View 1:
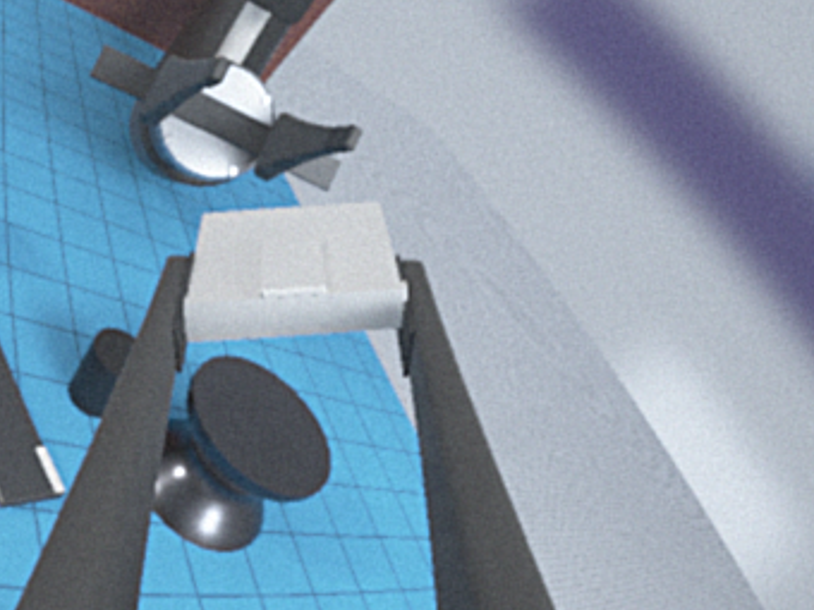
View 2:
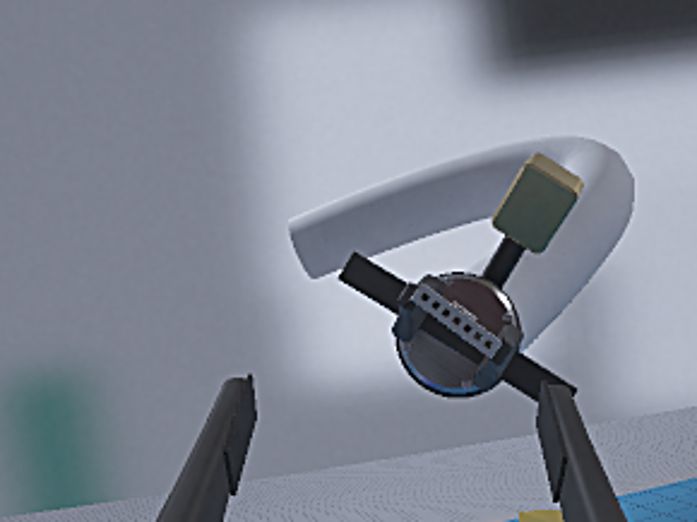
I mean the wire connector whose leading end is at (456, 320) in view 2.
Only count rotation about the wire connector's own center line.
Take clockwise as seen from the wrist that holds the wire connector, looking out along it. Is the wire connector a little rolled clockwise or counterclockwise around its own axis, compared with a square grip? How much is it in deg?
5 degrees counterclockwise

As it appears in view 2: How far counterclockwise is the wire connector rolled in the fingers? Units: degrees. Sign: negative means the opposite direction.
-5

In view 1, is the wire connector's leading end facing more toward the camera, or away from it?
away

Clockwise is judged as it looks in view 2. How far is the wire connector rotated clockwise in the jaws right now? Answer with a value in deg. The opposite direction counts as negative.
+5
